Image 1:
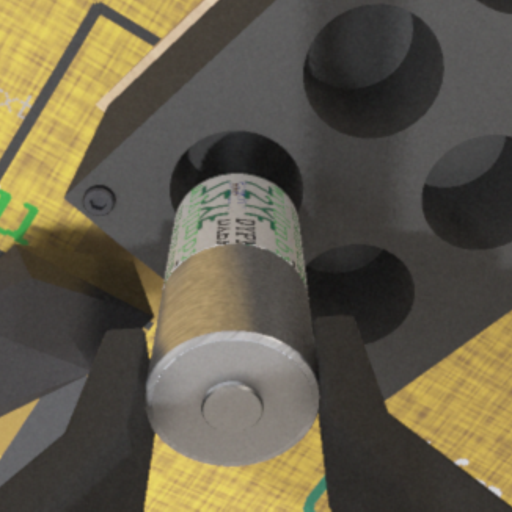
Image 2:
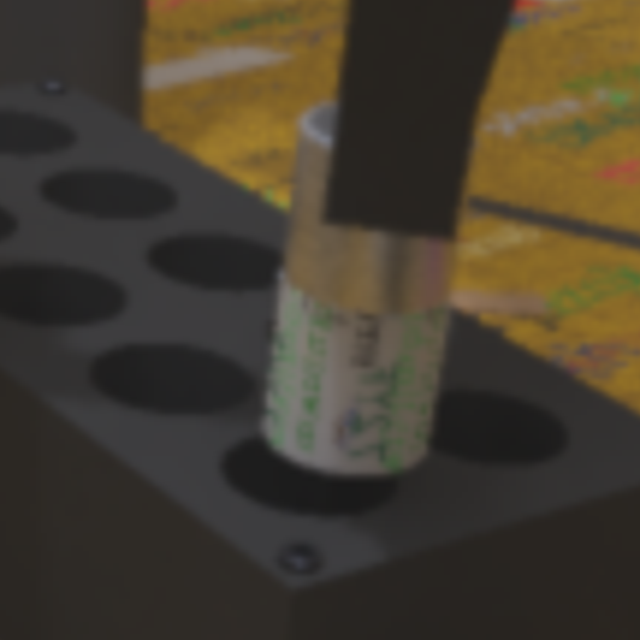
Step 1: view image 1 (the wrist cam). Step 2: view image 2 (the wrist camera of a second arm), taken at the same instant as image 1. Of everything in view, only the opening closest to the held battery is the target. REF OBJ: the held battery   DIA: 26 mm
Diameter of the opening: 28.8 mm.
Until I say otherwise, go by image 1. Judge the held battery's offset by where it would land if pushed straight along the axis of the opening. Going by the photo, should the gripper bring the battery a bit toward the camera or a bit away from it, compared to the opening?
A bit toward the camera, 5 mm.
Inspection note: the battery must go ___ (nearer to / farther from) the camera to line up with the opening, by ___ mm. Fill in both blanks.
Nearer to, 5 mm
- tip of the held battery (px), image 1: (237, 228)
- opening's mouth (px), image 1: (236, 191)
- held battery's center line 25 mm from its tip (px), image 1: (235, 300)
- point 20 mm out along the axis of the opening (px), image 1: (235, 240)
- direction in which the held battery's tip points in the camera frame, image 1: [-0.05, -0.40, 0.91]
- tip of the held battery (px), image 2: (345, 437)
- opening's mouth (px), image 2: (309, 473)
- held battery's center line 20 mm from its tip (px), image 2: (361, 320)
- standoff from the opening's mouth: 7 mm
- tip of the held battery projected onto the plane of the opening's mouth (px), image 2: (339, 477)
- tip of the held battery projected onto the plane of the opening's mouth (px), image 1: (237, 211)
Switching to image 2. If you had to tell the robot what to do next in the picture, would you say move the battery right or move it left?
I'd say move it left.
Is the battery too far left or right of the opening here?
right
